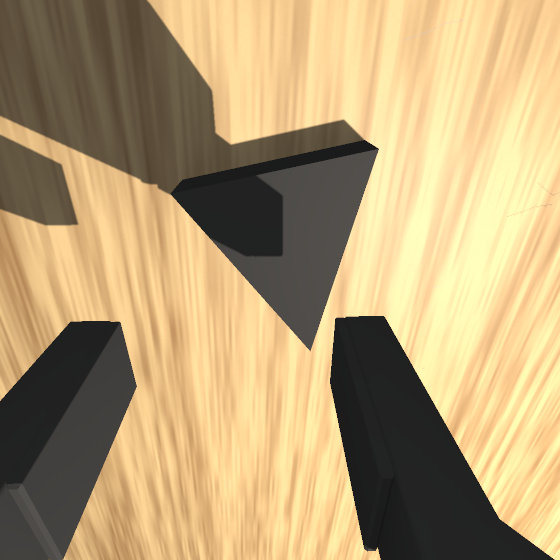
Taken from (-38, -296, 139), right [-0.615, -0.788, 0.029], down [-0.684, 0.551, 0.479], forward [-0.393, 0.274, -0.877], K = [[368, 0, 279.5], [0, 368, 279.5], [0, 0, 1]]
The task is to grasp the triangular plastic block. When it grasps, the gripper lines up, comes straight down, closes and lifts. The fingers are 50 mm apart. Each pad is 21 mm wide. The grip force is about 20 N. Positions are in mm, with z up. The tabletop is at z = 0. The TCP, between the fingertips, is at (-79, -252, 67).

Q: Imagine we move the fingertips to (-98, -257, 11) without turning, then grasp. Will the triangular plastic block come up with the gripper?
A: Yes.

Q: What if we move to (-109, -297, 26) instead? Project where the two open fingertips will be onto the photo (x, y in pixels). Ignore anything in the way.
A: (325, 263) and (468, 261)

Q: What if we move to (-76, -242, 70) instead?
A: (90, 374) and (293, 370)

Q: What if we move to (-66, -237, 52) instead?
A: (76, 318) and (254, 315)

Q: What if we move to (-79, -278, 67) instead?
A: (208, 297) and (427, 293)
